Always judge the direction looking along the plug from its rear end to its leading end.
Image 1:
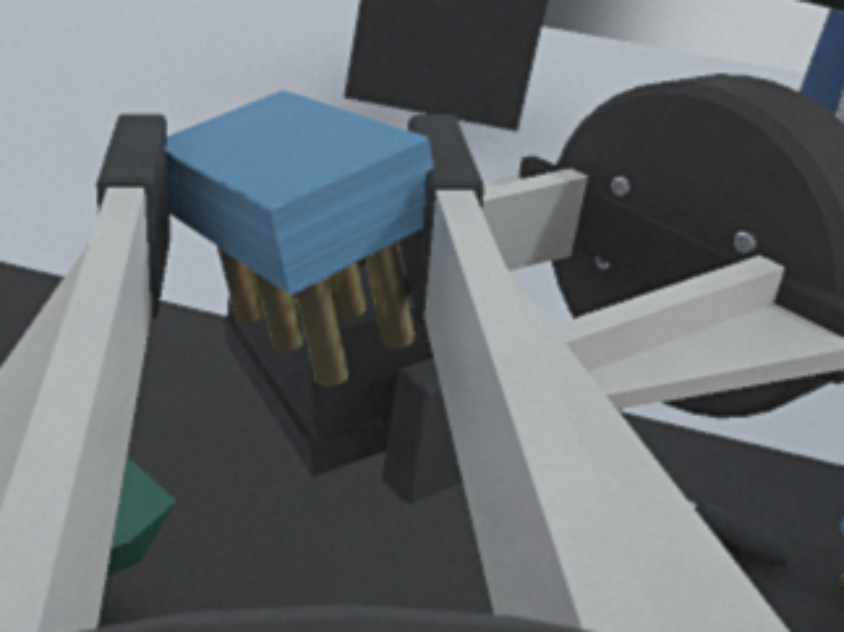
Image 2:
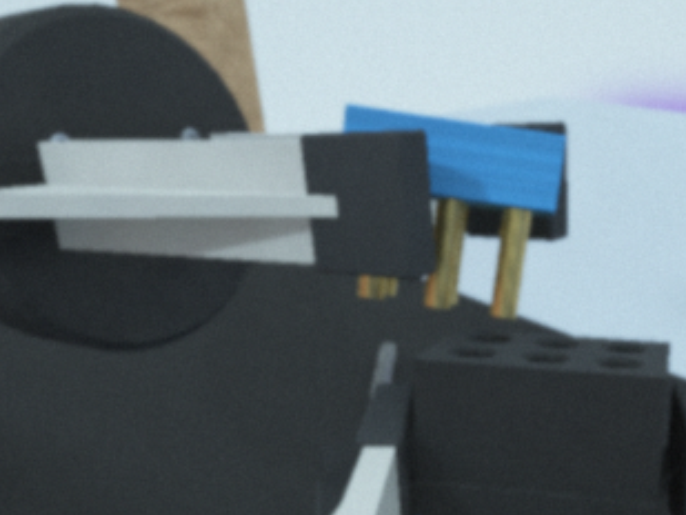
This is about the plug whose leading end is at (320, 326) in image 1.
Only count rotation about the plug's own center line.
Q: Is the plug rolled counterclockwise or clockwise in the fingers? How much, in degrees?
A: counterclockwise, 31°
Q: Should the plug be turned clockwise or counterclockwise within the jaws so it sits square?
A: clockwise
